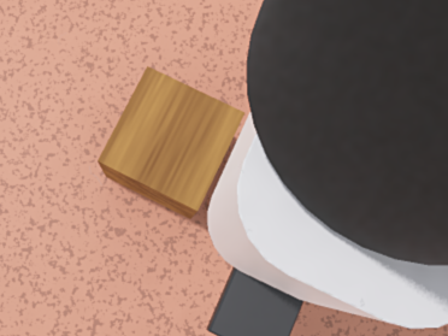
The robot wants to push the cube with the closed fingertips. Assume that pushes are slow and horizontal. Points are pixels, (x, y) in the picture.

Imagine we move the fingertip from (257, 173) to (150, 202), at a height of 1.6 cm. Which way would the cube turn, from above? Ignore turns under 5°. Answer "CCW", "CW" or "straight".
CW
